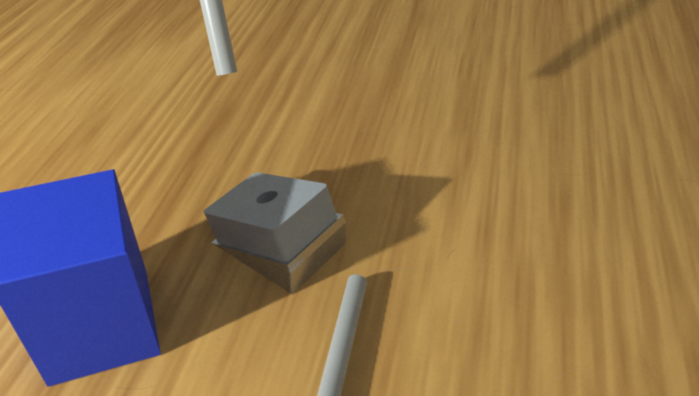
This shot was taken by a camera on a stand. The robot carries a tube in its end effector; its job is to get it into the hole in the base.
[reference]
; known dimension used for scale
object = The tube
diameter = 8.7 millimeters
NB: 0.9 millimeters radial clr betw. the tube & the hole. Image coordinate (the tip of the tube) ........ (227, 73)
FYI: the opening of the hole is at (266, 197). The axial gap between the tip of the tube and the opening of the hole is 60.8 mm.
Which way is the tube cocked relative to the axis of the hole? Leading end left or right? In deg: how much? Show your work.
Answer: Leading end at (227, 73)
20 mm back along its center line: (216, 23)
If it were straight, that would be at (209, 26)
The difference has a component of 8.0 px right
At about 2.51 px/mm, that's 8.0 / 2.51 = 3.2 mm
Its rear end leans asin(3.2 / 20) = 9° that way, so its leading end points left
Answer: left, 9°
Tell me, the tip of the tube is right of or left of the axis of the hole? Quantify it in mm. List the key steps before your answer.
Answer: Leading end at (227, 73), hole at (266, 197)
Gap along the axis ≈ 60.8 mm
Pushed straight in, it lands at (275, 196)
Its miss has a component of 7.9 px right
Scale that way ≈ 2.19 px/mm
Offset = 7.9 / 2.19 = 3.6 mm
Answer: right, 3.6 mm
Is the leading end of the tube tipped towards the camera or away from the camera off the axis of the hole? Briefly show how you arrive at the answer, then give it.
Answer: If it were straight, the tube would be seen about 75° from end-on
It's seen about 87° from end-on
Its rear end leans 87 - 75 = 12° away from the camera, so its leading end points towards the camera
Answer: towards
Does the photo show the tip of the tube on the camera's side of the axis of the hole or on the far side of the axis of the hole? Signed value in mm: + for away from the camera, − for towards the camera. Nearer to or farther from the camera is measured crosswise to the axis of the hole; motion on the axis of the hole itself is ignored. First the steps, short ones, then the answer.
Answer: Leading end at (227, 73), hole at (266, 197)
Gap along the axis ≈ 60.8 mm
Pushed straight in, it lands at (275, 196)
Its miss has a component of 2.5 px towards the camera
Scale that way ≈ 0.98 px/mm
Offset = 2.5 / 0.98 = 2.6 mm
Answer: -2.6
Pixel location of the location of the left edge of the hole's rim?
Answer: (256, 201)
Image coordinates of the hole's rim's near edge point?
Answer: (268, 201)
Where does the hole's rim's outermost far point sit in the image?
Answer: (265, 192)
